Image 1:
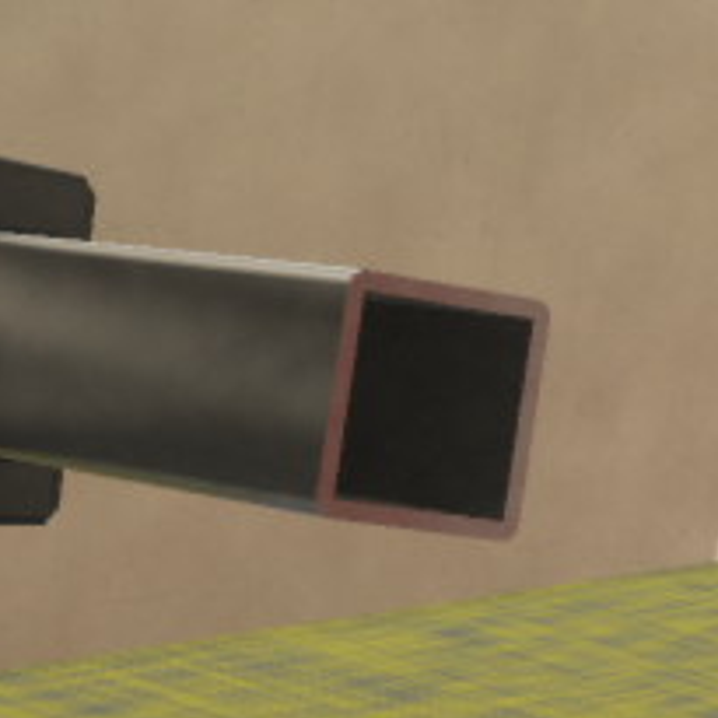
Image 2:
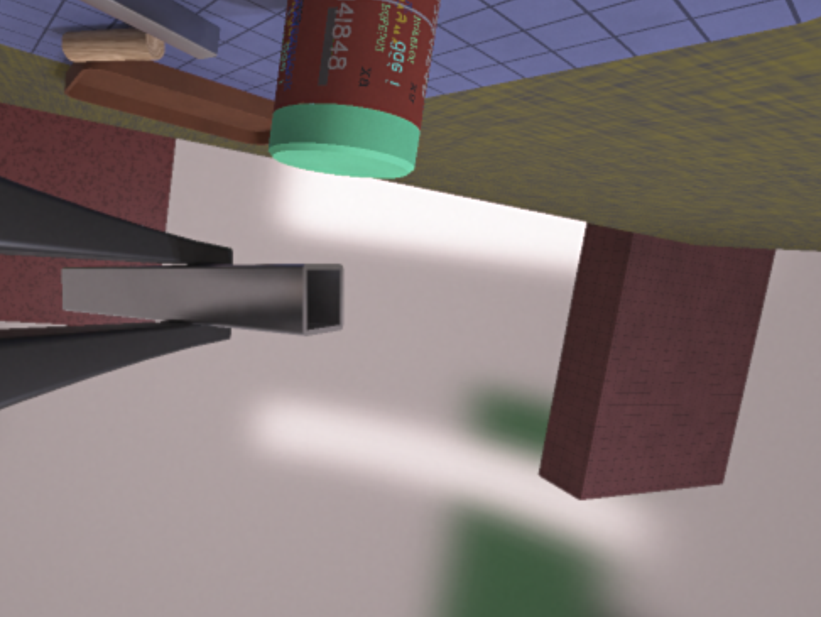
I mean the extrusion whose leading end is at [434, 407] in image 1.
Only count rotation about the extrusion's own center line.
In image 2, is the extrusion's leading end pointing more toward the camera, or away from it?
Away
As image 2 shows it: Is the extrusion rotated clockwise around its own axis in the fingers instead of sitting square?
No
